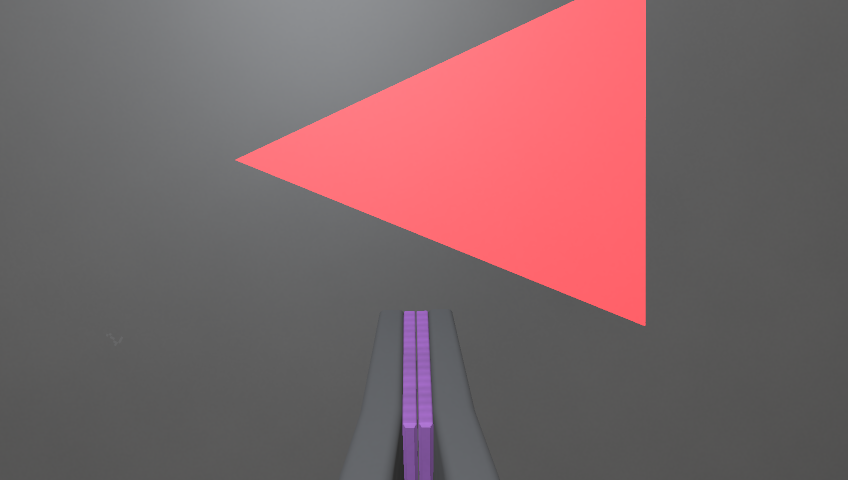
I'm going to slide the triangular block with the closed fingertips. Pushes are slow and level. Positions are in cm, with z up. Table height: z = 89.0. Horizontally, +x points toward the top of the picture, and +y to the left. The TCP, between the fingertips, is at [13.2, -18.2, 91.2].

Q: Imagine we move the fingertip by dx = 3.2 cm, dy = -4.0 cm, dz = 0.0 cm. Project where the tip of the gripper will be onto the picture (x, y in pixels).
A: [617, 192]

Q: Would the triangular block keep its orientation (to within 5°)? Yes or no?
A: No

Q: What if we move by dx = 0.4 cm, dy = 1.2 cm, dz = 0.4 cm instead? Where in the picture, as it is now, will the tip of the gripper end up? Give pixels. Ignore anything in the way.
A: [355, 339]
